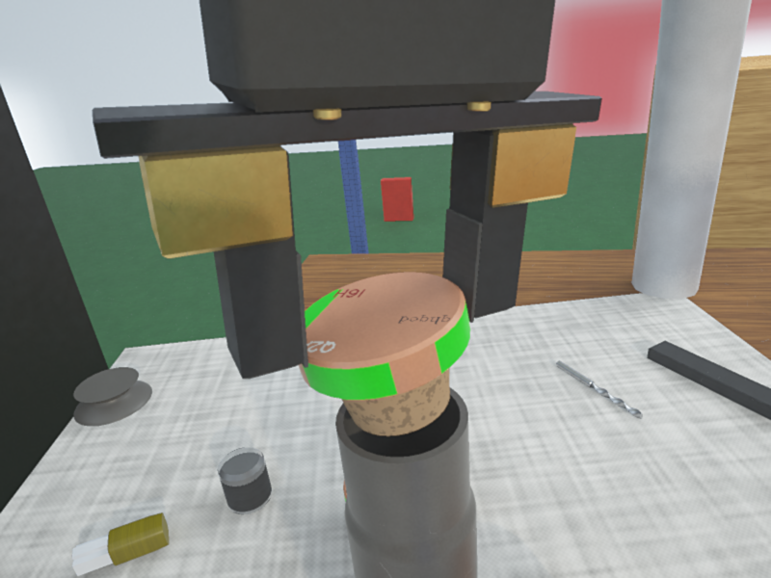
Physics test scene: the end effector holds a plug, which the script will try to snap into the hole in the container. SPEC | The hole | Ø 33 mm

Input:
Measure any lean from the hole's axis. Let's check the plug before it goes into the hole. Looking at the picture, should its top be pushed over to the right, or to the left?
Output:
Right
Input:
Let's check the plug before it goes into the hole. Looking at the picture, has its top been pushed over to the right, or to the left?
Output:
Left
